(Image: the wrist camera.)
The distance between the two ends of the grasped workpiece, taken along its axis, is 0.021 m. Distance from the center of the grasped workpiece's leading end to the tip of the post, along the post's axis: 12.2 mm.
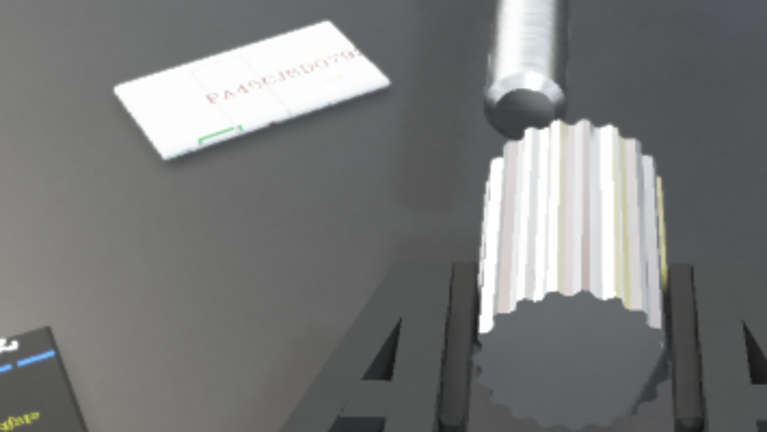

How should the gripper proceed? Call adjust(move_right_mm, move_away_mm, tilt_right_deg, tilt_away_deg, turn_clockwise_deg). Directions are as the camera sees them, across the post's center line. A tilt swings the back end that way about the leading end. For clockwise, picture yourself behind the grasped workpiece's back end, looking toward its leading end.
adjust(-4.9, 0.4, 0, -3, 0)
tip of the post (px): (524, 113)
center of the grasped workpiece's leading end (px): (574, 188)
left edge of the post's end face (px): (494, 112)
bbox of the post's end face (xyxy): [494, 88, 555, 138]
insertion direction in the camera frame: [0.00, -0.49, 0.87]
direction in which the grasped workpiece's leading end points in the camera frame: [0.00, -0.54, 0.84]
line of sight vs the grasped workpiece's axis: 40.7 degrees
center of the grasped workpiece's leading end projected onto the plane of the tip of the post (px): (575, 112)
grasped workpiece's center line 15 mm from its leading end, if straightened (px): (572, 299)
